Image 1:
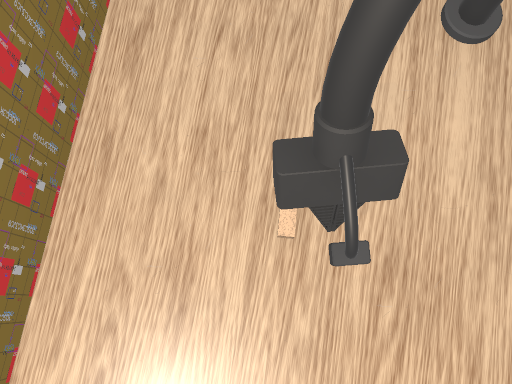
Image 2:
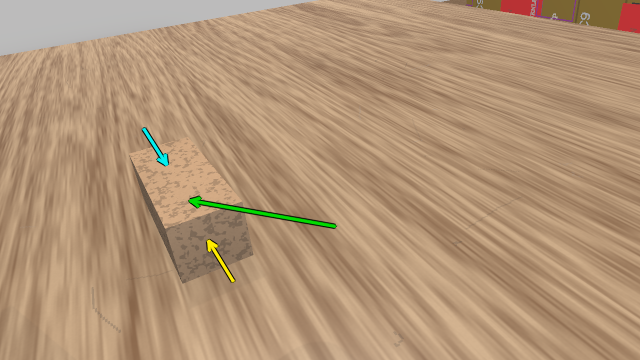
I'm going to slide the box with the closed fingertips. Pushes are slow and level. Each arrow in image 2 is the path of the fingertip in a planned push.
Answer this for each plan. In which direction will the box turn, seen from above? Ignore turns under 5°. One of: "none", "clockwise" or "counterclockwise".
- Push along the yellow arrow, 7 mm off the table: none
